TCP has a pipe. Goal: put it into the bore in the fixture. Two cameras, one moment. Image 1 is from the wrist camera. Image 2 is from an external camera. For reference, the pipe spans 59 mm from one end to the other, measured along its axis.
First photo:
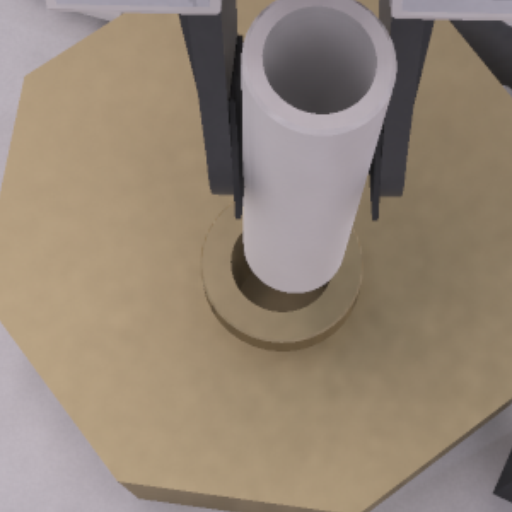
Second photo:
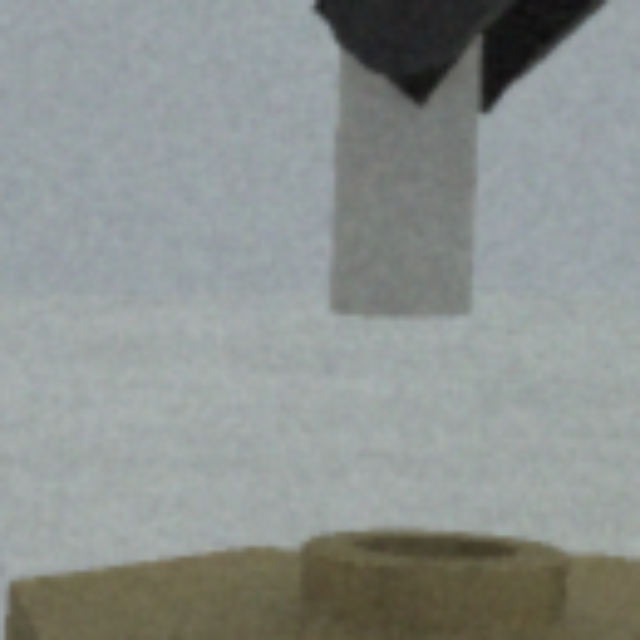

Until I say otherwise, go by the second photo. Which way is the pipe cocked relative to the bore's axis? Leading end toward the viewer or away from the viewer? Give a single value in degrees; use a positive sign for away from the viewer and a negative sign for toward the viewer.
+1.0
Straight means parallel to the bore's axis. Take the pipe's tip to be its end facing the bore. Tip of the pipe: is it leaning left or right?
Right.
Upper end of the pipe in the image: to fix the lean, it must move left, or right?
right
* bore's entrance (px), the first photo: (282, 262)
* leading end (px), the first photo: (294, 243)
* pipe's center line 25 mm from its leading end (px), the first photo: (302, 183)
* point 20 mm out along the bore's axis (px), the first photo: (281, 222)
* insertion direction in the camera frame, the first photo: [-0.07, 0.18, 0.98]
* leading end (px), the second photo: (400, 311)
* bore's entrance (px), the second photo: (436, 547)
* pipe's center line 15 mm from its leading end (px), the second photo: (405, 177)
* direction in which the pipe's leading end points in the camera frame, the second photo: [-0.03, 1.00, -0.04]
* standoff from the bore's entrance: 25.8 mm
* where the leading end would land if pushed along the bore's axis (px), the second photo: (381, 544)
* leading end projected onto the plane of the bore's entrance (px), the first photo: (293, 293)
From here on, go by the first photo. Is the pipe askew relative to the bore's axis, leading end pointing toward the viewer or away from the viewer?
away
